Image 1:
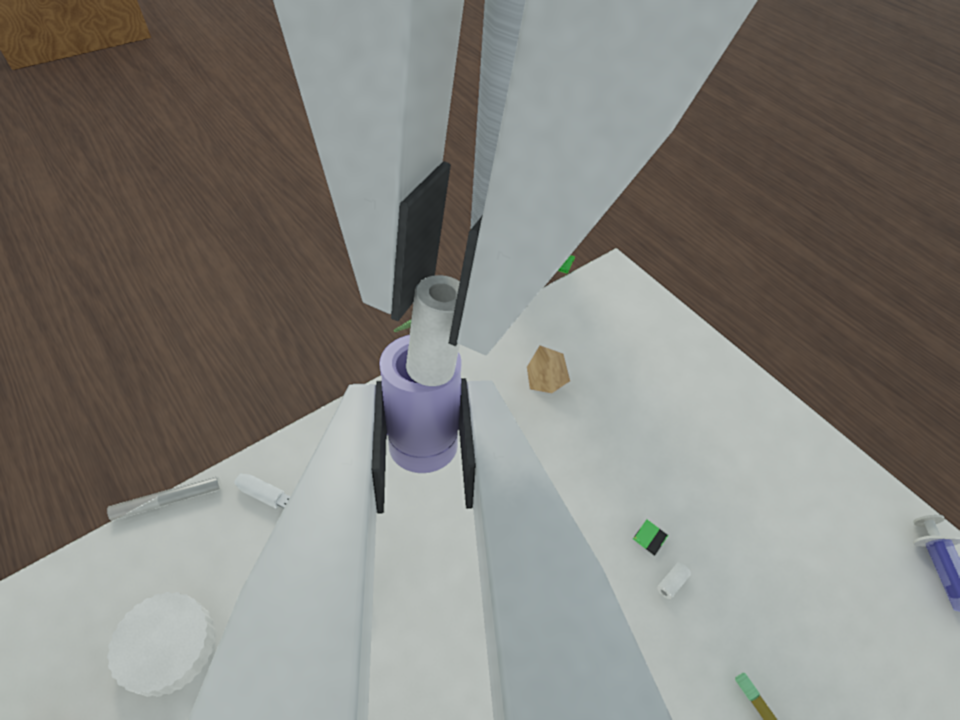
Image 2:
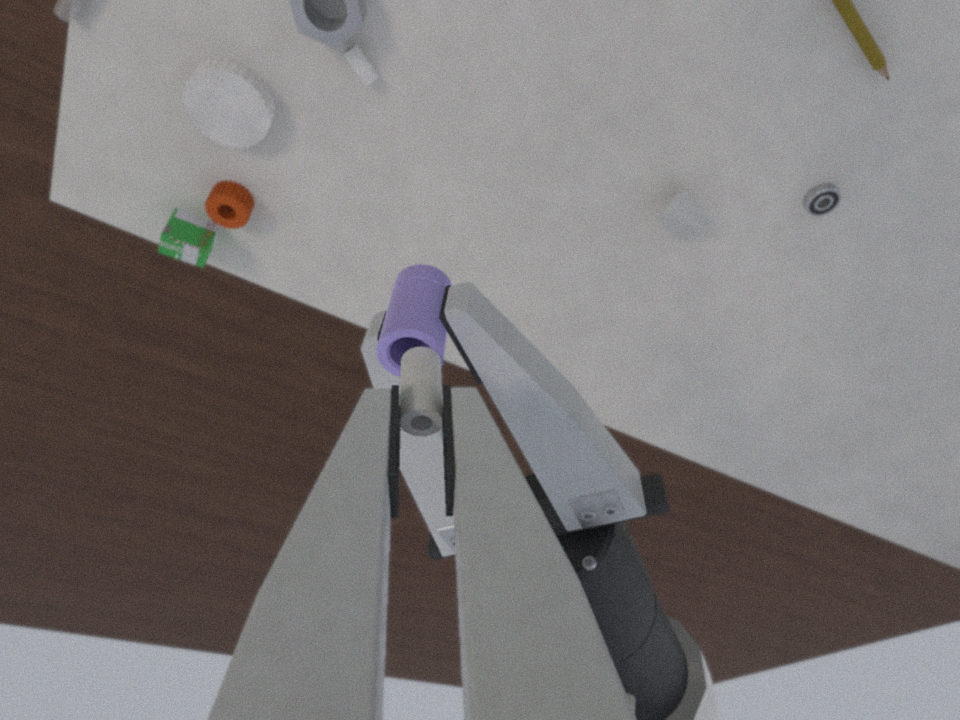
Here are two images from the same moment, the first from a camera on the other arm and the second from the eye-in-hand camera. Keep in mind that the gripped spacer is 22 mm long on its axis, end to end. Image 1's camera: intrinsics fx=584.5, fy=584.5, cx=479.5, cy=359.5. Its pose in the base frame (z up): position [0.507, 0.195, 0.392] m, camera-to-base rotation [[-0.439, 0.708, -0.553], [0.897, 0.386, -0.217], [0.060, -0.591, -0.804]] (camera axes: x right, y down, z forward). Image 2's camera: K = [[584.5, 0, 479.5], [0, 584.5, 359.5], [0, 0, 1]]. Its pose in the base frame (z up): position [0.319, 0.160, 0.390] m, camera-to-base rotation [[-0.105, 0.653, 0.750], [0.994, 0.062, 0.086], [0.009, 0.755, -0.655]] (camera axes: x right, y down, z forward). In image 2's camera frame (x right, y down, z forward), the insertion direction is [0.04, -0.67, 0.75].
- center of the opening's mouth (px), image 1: (421, 361)
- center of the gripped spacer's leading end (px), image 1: (430, 367)
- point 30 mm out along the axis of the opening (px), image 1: (418, 252)
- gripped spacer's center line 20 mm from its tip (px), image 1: (441, 301)
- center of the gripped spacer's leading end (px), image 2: (421, 361)
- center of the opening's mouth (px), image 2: (410, 355)
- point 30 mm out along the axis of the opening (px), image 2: (393, 439)
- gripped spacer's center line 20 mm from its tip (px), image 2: (421, 415)
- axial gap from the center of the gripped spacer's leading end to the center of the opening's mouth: 0.8 mm
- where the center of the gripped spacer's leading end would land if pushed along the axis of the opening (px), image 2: (421, 359)
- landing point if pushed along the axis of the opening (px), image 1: (430, 369)
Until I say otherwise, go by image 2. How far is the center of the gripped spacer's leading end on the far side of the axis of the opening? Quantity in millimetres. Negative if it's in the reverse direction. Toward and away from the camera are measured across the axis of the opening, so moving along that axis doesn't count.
0.8
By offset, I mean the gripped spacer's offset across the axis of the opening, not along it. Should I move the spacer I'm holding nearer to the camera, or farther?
I should move it nearer.
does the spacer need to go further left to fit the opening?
yes
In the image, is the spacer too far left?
No
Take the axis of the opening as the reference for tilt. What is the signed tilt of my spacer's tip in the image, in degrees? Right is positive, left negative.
-7.0°
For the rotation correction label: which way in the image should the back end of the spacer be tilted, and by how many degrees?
Left, 7.0°
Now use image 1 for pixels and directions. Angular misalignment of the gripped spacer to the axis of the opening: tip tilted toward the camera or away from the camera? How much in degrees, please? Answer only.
away, 3.2 degrees
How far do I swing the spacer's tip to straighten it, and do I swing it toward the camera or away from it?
3.2°, toward the camera
